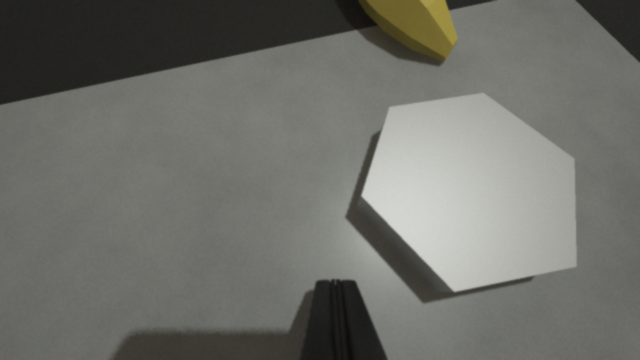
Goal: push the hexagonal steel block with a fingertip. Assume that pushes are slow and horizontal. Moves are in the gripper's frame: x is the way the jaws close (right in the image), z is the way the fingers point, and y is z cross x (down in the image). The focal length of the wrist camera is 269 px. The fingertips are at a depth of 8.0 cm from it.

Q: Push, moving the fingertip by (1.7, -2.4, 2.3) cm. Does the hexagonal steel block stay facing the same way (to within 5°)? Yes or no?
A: No

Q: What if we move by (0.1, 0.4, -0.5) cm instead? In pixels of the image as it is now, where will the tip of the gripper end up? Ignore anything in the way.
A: (340, 310)
